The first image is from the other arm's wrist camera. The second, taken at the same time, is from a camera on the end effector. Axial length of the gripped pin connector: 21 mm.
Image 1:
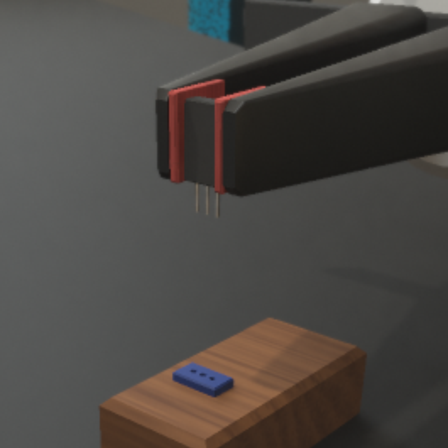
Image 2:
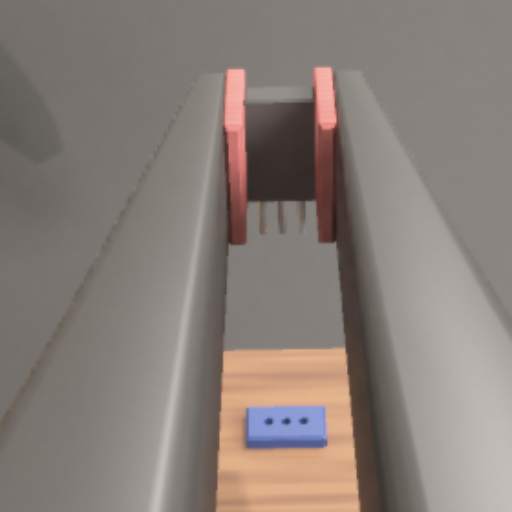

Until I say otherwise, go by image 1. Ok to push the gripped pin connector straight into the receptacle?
Yes. It's lined up and straight, so slide it straight in.
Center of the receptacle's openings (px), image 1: (203, 374)
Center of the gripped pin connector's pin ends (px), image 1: (206, 213)
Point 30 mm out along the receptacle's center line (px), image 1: (206, 236)
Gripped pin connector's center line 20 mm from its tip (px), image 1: (209, 105)
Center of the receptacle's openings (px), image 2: (285, 420)
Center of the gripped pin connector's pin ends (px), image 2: (282, 231)
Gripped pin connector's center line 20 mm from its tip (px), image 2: (279, 99)
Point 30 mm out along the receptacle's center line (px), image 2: (282, 259)
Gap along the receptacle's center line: 3.5 cm
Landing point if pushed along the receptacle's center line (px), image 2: (286, 420)
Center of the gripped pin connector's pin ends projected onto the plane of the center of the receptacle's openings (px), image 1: (203, 374)
